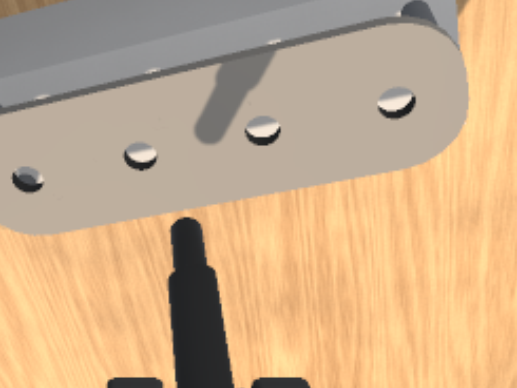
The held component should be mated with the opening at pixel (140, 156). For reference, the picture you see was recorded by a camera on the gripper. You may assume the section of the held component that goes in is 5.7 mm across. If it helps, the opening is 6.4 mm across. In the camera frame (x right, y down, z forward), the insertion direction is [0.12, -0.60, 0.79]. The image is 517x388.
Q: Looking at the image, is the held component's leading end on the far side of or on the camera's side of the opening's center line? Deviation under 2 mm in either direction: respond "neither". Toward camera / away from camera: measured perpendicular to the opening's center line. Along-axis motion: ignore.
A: far side
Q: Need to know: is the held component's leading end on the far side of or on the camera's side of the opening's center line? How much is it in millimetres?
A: far side, 5 mm
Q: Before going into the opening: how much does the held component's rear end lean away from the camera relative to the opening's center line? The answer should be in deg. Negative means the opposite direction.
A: -1
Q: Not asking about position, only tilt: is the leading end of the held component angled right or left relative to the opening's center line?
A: left
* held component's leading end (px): (186, 229)
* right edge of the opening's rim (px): (156, 158)
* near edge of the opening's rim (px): (141, 142)
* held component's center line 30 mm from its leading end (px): (200, 349)
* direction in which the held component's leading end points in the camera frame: [0.00, -0.59, 0.81]
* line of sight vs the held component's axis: 37 deg
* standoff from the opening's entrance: 15 mm
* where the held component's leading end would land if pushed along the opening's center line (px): (189, 183)
